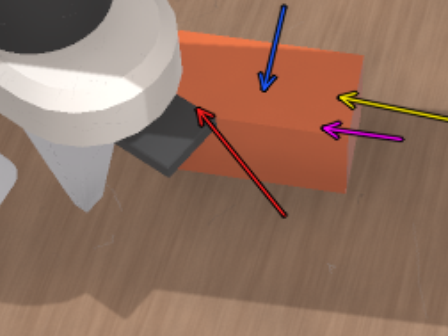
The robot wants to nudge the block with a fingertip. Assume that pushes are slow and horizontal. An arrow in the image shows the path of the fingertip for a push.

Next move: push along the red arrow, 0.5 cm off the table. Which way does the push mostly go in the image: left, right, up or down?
up

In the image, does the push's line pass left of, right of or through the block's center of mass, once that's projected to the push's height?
Left of it

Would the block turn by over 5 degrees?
Yes.
